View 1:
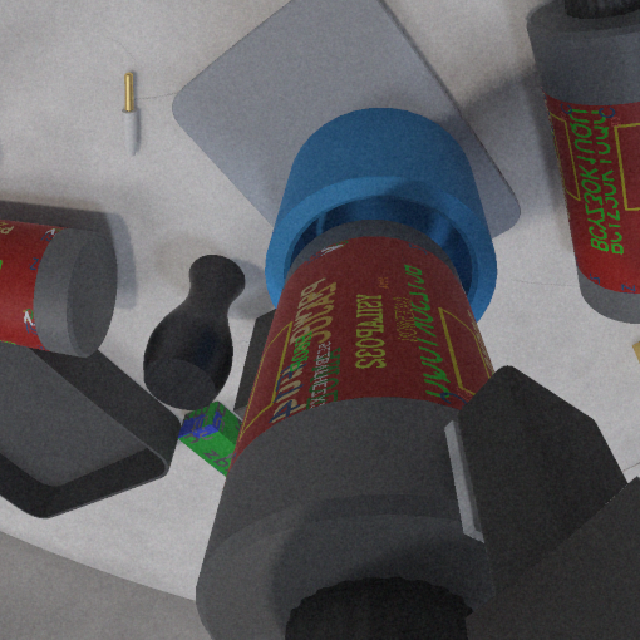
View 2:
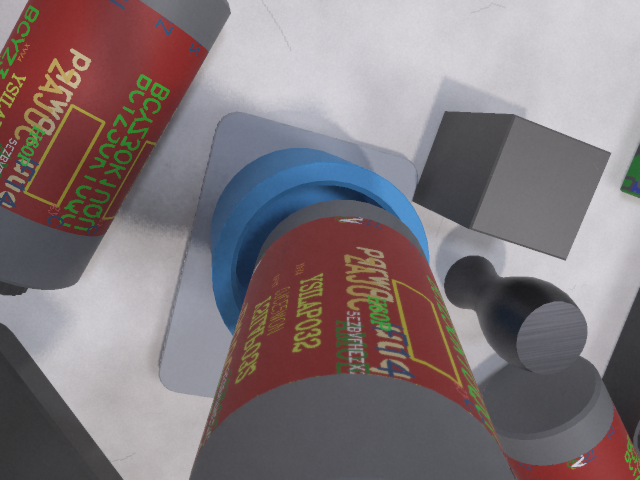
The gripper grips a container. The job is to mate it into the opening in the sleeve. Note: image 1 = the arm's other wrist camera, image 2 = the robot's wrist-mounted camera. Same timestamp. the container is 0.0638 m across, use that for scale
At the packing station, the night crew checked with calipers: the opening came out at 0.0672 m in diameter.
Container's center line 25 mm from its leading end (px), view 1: [373, 337]
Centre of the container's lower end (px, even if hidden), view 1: [372, 304]
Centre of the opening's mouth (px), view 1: [381, 281]
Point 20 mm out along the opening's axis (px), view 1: [380, 317]

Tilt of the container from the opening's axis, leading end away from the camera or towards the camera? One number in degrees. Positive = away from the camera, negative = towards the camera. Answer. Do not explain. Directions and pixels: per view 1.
14

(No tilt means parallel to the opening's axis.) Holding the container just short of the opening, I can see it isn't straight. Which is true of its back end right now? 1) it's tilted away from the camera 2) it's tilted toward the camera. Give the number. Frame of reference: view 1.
2

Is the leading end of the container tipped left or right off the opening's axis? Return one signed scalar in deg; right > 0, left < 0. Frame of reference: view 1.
-2

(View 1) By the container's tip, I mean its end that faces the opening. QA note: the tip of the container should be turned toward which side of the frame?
Right
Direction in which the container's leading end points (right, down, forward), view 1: [0.02, -0.36, 0.93]

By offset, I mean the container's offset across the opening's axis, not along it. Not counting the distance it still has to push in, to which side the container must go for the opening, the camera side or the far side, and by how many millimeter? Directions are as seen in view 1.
To the camera side, 3.1 mm.

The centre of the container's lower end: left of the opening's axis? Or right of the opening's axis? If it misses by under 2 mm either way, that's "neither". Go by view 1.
Left

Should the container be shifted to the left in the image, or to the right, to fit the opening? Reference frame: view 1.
It should be shifted to the right.
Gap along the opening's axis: 9.3 mm
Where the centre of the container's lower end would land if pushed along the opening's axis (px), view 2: [335, 273]
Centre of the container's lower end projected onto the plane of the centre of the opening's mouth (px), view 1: [372, 287]
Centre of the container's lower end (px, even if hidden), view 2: [341, 280]
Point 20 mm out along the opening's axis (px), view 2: [336, 289]
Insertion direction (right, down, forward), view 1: [0.04, -0.58, 0.82]
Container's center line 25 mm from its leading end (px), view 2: [342, 313]
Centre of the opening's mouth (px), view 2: [324, 273]

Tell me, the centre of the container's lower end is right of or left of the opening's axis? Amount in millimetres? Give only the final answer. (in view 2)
Right, 4.3 mm

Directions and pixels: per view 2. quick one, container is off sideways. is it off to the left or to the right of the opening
to the right
